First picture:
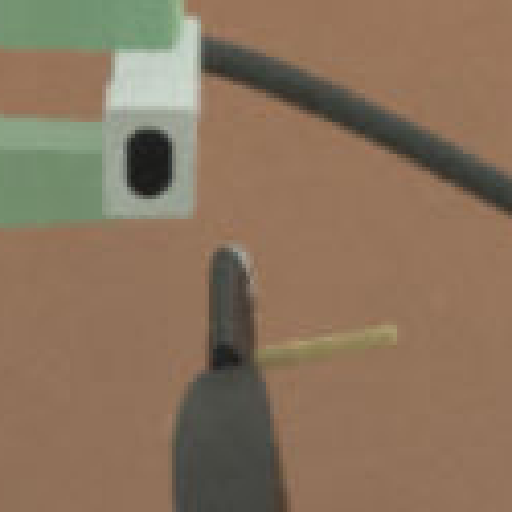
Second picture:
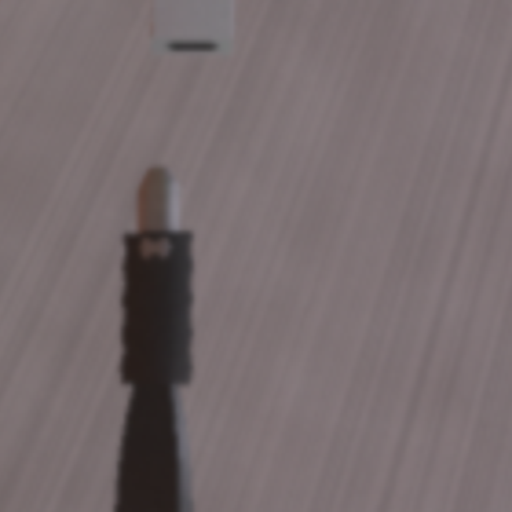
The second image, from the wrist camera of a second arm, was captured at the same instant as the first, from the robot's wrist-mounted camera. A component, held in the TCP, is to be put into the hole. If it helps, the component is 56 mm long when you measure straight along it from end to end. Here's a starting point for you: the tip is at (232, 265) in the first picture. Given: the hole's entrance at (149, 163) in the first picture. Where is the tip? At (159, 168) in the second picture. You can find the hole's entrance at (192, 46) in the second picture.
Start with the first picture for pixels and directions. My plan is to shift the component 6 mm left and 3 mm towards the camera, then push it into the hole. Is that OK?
Not yet. Turn the component 10° clockwise, as seen from its back end. Then make that move, and push it straight in.
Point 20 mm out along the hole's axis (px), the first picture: (138, 272)
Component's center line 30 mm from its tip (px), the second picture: (154, 494)
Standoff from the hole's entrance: 10 mm
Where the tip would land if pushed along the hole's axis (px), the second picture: (160, 63)
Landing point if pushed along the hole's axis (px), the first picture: (232, 209)
